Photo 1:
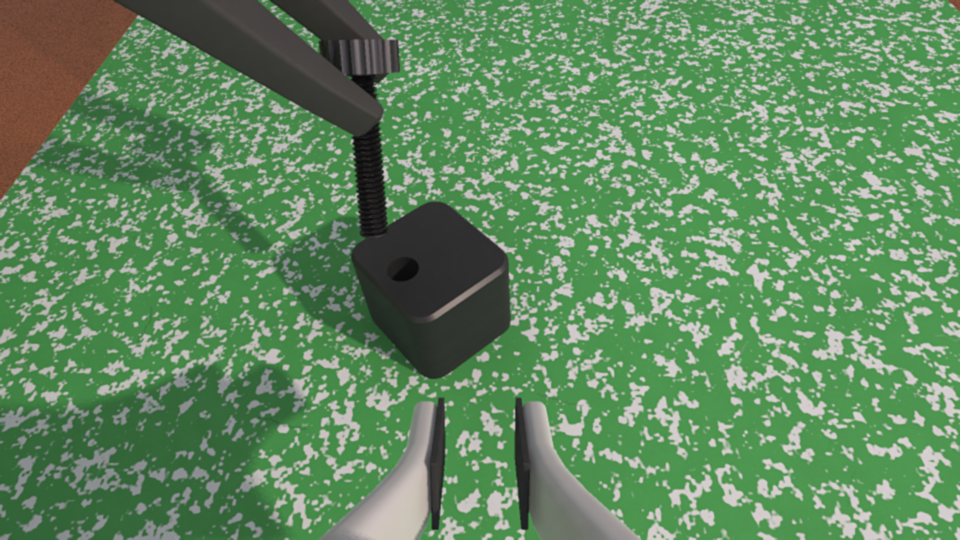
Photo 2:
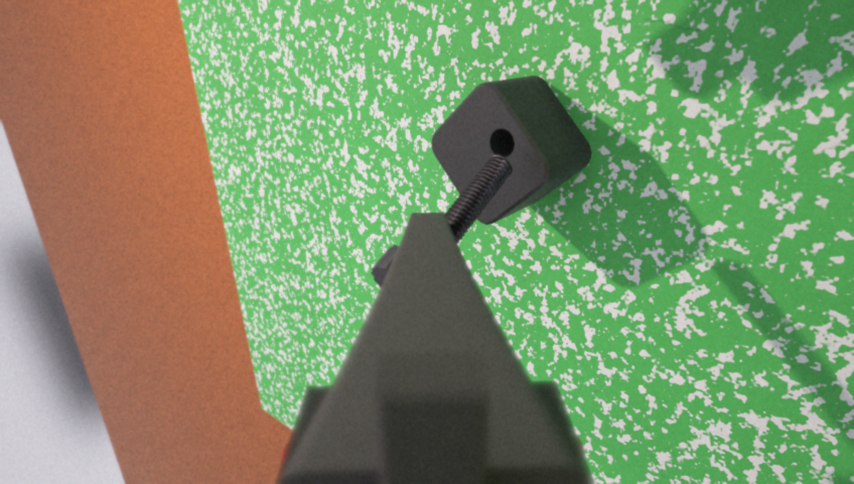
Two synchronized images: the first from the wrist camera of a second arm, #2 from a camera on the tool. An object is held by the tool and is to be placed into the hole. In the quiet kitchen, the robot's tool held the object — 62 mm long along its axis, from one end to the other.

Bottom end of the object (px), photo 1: (374, 234)
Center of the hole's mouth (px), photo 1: (402, 269)
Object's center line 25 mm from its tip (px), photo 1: (368, 161)
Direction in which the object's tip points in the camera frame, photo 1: [0.01, 0.94, 0.35]
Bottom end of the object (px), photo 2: (501, 164)
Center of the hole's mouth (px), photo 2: (501, 143)
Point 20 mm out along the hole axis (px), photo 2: (471, 152)
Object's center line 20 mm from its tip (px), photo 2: (472, 201)
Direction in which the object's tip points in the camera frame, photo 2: [0.57, -0.71, 0.41]
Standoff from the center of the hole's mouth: 1.31 cm
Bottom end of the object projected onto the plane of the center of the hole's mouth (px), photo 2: (520, 157)
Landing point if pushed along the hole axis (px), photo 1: (381, 259)
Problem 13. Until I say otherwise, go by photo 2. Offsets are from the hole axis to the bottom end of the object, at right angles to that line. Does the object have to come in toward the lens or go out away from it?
out
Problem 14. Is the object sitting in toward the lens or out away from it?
in
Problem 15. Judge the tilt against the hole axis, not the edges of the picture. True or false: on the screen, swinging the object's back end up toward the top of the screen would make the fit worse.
False
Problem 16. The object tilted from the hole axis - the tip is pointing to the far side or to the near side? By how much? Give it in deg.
13.0° to the near side
